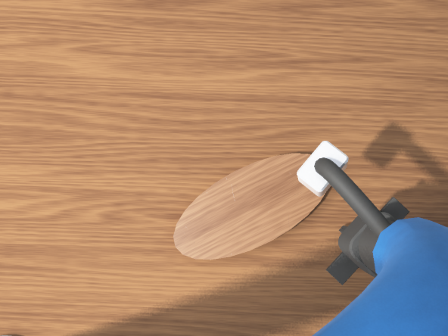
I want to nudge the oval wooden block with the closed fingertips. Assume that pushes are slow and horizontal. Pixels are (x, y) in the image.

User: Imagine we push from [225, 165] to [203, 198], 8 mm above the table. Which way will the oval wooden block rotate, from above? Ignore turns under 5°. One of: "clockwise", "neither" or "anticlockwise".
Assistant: anticlockwise
